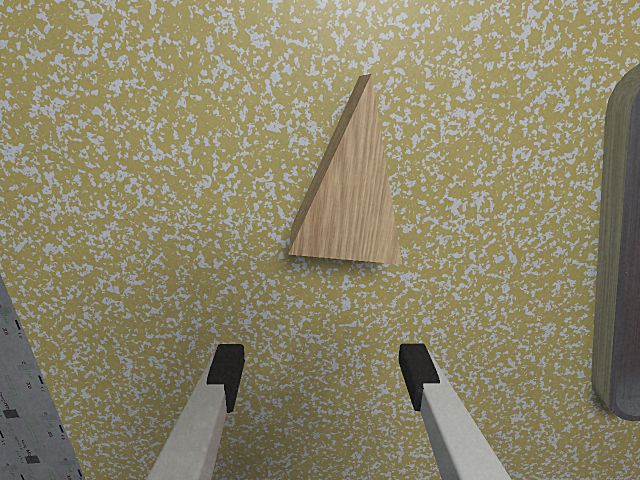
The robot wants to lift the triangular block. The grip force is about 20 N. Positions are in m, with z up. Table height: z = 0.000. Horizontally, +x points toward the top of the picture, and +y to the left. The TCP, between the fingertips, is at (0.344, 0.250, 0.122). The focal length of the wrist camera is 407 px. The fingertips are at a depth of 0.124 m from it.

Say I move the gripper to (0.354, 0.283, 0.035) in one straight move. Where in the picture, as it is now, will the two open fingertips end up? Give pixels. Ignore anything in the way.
(202, 228) and (297, 229)

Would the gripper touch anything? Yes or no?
Yes
